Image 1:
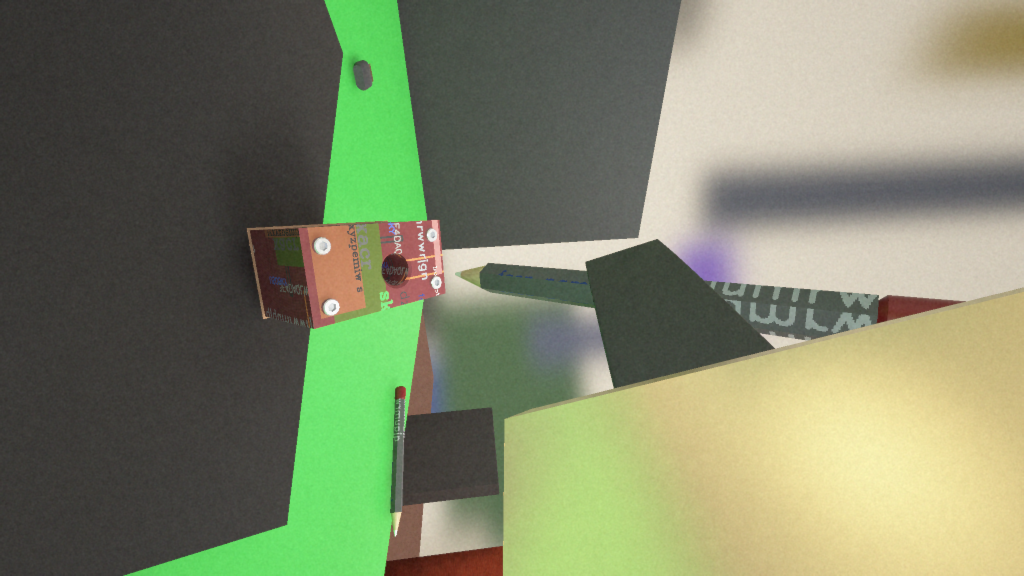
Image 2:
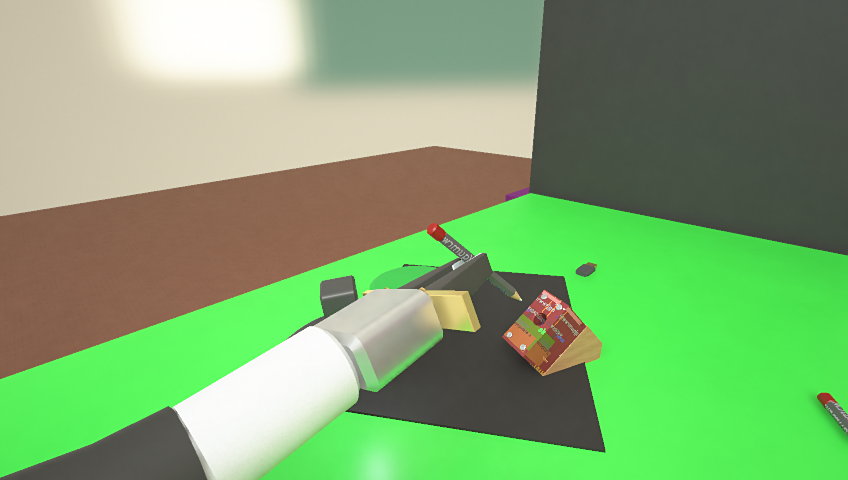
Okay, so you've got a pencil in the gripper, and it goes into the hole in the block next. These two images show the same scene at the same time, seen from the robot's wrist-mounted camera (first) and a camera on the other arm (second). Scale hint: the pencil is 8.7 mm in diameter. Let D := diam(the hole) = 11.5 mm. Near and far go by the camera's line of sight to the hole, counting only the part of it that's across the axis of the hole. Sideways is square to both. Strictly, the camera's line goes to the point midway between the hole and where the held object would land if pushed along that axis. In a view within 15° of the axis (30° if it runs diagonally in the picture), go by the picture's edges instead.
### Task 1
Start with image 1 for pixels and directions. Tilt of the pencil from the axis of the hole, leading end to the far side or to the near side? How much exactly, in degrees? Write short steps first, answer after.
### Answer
If it were straight, the pencil would be seen about 46° from end-on
It's seen about 41° from end-on
Its rear end leans 46 - 41 = 5° to the near side, so its leading end points to the far side
Final answer: 5° to the far side
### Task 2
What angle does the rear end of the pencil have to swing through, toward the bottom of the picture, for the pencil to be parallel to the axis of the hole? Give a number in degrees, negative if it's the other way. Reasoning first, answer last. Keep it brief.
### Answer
Leading end at [455, 273]
50 mm back along its center line: [603, 291]
If it were straight, that would be at [611, 284]
The difference has a component of 7.3 px toward the bottom of the picture
At about 4.37 px/mm, that's 7.3 / 4.37 = 1.7 mm
Its rear end leans asin(1.7 / 50) = 2° that way, so its leading end points toward the top of the picture
Final answer: -2
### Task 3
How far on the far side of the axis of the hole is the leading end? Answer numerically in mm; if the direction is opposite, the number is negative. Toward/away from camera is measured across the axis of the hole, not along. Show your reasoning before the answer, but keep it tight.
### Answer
Image 1: leading end at [455, 273], hole at [397, 269]
Image 2: leading end at [521, 300], hole at [539, 318]
Let g be the gap along the axis, d the offset away from image 1's camera, and s the offset downward in image 1
s ≈ 0.1 mm
In image 1 it looks 17.5 mm out along the axis: 0.61 g + 0.79 d = 17.5
In image 2 it looks -0.1 mm across the axis (right is positive): 1.0 d - 0.09 s = -0.1
Solving: g = 28.8 mm, d = -0.1 mm
Final answer: -0.1
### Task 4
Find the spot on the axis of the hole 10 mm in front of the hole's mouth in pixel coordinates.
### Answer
[415, 270]
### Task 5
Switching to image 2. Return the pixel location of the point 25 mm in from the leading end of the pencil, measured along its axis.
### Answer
[503, 285]
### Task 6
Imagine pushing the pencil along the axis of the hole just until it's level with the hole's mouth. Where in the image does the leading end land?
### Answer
[539, 318]
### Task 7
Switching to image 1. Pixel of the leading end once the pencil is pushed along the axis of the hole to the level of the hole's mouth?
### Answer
[396, 269]
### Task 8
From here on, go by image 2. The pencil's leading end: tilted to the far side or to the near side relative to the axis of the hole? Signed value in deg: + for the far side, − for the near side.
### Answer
1
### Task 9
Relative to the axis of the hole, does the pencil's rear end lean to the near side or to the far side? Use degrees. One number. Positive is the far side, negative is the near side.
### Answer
-1
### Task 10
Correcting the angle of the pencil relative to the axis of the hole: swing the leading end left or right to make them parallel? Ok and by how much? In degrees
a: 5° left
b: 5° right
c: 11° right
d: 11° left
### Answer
a
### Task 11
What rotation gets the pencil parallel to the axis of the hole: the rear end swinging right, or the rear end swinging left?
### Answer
right
